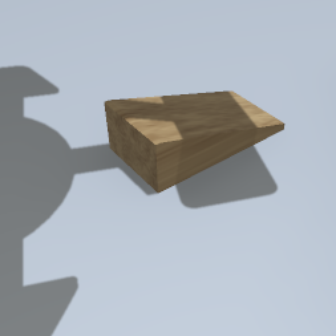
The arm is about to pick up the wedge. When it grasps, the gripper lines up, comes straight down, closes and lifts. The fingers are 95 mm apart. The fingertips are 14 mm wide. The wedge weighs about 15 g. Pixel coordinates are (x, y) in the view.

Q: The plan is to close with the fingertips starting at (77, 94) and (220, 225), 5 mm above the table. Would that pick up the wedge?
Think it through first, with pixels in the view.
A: Way in: clear.
The fingers overlap it by 16 mm from their tips.
Width at the pads: 31 mm
Once gripped, the pads press on it head-on.
Weight: about 15 g
Center of mass: (183, 130), 20 mm horizontally from the middle of where it's gripped
The pads can hold that.
Answer: Yes.
